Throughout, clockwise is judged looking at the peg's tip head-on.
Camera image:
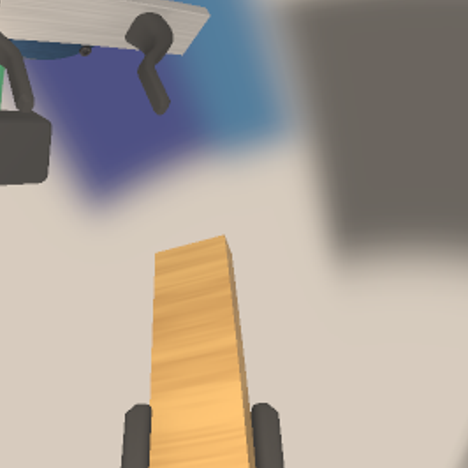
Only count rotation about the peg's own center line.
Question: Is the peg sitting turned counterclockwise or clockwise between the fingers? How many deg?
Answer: clockwise, 18.4°
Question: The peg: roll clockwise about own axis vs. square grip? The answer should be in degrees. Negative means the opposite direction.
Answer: +18.4
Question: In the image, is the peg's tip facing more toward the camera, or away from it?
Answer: away
